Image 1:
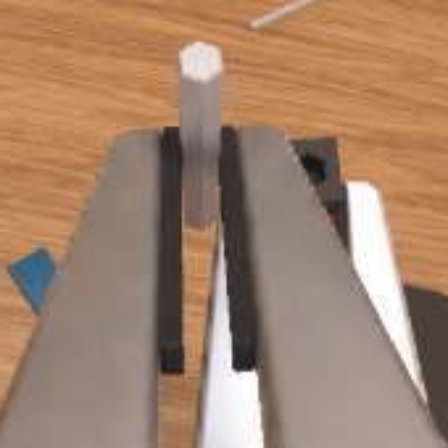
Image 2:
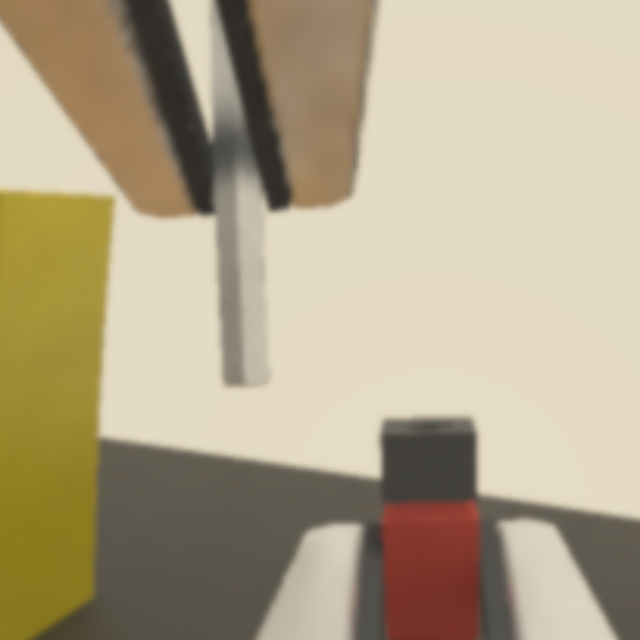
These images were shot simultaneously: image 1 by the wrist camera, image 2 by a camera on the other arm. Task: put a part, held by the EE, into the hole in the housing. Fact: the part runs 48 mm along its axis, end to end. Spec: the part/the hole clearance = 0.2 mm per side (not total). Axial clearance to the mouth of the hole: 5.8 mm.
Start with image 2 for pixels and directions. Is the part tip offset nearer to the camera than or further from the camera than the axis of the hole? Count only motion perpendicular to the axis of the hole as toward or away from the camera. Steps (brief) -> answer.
Image 2: tip at (246, 385), hole at (428, 424)
Image 1: tip at (199, 215), hole at (309, 169)
Let g be the gap along the axis, d the offset away from image 2's camera, and s the offset to the right in image 2
s ≈ -18.4 mm
In image 2 it looks 4.4 mm out along the axis: 0.99 g + 0.15 d + 0.01 s = 4.4
In image 1 it looks -11.0 mm out along the axis: 0.39 g + 0.83 d + 0.39 s = -11.0
Solving: g = 5.7 mm, d = -7.3 mm
Answer: nearer
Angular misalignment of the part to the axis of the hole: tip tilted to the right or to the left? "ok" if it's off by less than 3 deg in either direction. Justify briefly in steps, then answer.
Tip at (246, 385)
20 mm back along its center line: (238, 182)
If it were straight, that would be at (238, 182)
The difference has a component of 0.6 px to the left
At about 10.22 px/mm, that's 0.6 / 10.22 = 0.1 mm
Its back end leans asin(0.1 / 20) = 0° that way
Answer: ok
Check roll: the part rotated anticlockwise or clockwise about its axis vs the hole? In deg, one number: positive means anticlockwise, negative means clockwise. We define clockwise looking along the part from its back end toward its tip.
5
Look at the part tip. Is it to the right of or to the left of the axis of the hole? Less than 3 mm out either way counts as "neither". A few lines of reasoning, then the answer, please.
Tip at (246, 385), hole at (428, 424)
Gap along the axis ≈ 5.8 mm
Pushed straight in, it lands at (249, 443)
Its miss has a component of 179.1 px to the left
Scale that way ≈ 9.72 px/mm
Offset = 179.1 / 9.72 = 18.4 mm
Answer: left
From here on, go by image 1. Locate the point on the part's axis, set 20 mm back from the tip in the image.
(199, 163)
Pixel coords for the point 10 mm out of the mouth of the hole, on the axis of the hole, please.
(316, 144)
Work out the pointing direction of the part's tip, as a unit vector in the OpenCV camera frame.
[-0.02, 0.42, 0.91]
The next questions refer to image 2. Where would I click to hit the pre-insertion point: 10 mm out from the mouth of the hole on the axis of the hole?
(425, 330)
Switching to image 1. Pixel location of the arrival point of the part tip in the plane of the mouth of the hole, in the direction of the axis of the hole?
(199, 228)
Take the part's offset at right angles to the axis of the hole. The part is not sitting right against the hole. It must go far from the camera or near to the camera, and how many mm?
Far from the camera, by 12.5 mm.
